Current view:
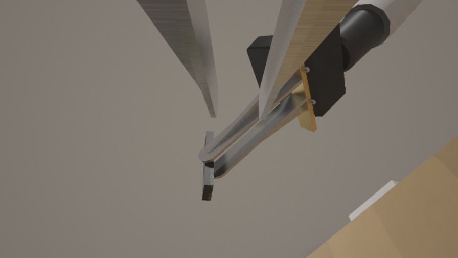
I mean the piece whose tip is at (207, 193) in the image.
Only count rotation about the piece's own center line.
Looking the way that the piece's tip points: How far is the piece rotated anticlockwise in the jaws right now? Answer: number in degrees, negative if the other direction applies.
30.6
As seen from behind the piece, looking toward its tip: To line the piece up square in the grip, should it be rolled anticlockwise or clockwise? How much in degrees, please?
clockwise, 30.6 degrees
